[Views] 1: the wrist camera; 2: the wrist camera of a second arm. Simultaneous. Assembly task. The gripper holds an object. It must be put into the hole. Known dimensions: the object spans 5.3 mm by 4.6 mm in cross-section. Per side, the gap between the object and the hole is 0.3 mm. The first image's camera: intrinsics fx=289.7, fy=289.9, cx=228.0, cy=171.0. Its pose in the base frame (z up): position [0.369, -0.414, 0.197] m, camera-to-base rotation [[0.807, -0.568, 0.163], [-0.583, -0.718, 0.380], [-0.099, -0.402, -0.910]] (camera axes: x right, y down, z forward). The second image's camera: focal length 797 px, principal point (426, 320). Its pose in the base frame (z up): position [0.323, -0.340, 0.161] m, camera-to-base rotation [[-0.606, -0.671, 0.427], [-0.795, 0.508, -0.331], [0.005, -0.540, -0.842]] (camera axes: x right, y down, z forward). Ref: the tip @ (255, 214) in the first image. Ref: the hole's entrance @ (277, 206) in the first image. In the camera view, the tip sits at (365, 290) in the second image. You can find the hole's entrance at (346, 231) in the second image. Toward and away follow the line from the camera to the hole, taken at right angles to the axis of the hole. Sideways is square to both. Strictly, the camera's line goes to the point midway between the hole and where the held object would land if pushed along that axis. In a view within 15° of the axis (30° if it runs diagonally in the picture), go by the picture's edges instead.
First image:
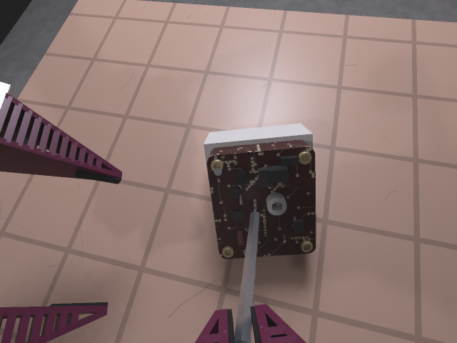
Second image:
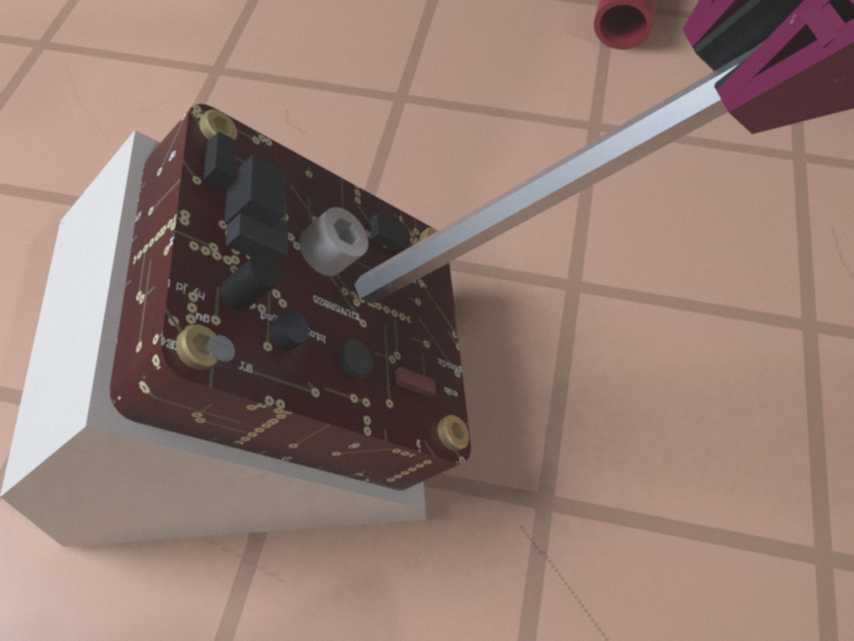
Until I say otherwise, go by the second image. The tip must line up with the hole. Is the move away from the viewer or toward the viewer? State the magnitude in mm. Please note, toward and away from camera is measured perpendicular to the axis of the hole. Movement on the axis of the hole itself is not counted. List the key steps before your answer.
The second image: tip at (365, 290), hole at (346, 231)
The first image: tip at (255, 214), hole at (277, 206)
Let g be the gap along the axis, d the offset away from the second image's camera, and s the offset downward in the second image
s ≈ 10.2 mm
In the second image it looks -3.9 mm out along the axis: 0.8 g + 0.6 d - 0.03 s = -3.9
In the first image it looks -12.1 mm across the axis (right is positive): 0.63 d - 0.78 s = -12.1
Solving: g = 0.4 mm, d = -6.6 mm
Answer: 6.6 mm away

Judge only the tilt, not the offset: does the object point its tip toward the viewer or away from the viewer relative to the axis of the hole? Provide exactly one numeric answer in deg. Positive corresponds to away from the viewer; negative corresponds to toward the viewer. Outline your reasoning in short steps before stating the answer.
If it were straight, the object would be seen about 52° from end-on
It's seen about 49° from end-on
Its tail end leans 52 - 49 = 3° toward the viewer, so its tip points away from the viewer
Answer: 3

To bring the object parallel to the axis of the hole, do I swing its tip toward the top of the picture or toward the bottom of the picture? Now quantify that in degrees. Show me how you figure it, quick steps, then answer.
Tip at (365, 290)
50 mm back along its center line: (607, 154)
If it were straight, that would be at (597, 123)
The difference has a component of 29.9 px toward the bottom of the picture
At about 7.33 px/mm, that's 29.9 / 7.33 = 4.1 mm
Its tail end leans asin(4.1 / 50) = 5° that way, so its tip points toward the top of the picture
Answer: 5° down

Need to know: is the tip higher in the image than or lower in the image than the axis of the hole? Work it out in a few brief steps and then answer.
Tip at (365, 290), hole at (346, 231)
Gap along the axis ≈ 0.4 mm
Pushed straight in, it lands at (363, 291)
Its miss has a component of 58.0 px toward the bottom of the picture
Scale that way ≈ 5.69 px/mm
Offset = 58.0 / 5.69 = 10.2 mm
Answer: lower

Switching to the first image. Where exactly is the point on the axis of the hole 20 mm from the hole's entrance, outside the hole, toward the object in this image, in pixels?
(282, 226)

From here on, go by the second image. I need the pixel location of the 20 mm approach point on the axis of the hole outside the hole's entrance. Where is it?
(422, 170)

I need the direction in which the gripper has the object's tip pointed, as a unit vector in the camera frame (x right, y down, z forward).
[-0.70, 0.34, 0.62]

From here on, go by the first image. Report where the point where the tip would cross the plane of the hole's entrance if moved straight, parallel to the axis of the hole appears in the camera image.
(255, 214)
